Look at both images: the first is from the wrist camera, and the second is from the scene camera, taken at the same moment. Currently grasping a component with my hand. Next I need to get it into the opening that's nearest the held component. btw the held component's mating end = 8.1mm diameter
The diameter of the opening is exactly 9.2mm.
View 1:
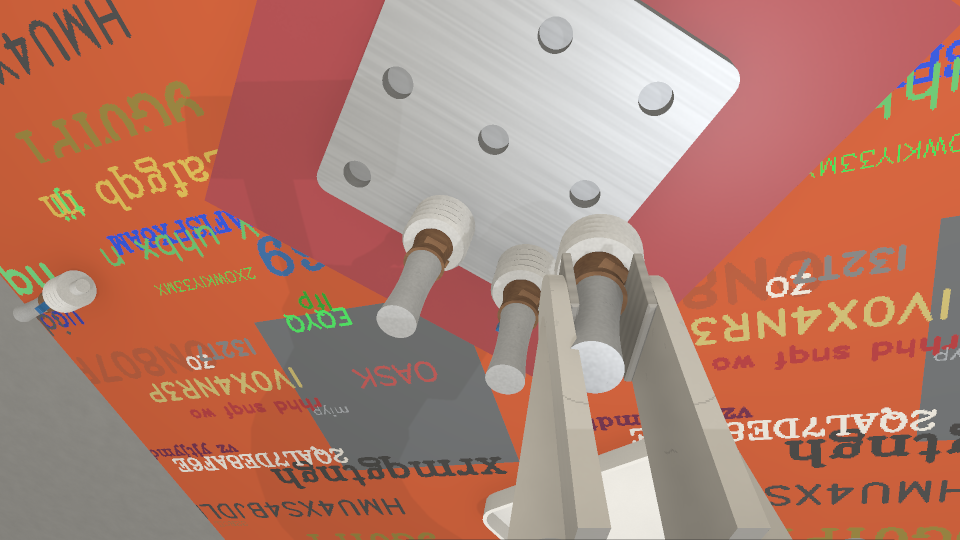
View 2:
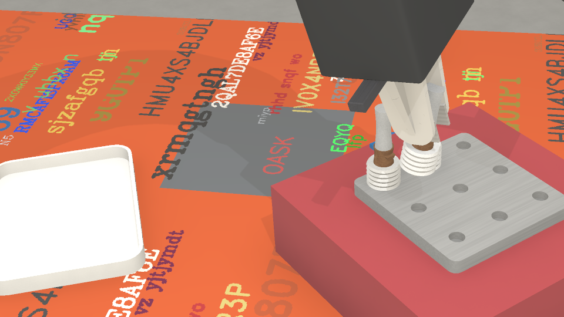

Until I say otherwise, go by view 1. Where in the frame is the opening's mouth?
[584, 194]
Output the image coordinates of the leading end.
[600, 245]
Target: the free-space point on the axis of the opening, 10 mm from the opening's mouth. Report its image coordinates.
[583, 209]
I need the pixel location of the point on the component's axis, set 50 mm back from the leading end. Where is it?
[594, 347]
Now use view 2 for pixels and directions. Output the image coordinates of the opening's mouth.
[418, 207]
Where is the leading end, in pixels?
[415, 171]
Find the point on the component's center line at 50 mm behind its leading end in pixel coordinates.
[433, 97]
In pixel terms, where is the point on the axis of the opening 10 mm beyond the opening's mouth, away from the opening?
[419, 193]
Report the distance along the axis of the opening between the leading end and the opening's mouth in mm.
29 mm
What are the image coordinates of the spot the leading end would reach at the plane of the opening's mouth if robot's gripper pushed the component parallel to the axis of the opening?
[414, 212]
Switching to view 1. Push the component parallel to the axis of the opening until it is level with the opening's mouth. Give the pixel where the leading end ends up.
[601, 196]
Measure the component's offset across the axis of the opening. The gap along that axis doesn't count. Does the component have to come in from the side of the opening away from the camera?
Yes
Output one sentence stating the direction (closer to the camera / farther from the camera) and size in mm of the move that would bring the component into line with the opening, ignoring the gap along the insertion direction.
Move it 1 mm closer to the camera.
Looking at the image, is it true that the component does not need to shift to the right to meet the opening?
Yes
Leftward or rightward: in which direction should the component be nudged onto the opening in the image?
Leftward
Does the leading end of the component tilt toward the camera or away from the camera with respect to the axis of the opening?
Away
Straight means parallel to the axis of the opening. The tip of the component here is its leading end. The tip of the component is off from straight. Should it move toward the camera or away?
toward
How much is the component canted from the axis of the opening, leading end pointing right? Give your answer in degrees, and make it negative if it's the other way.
1.3
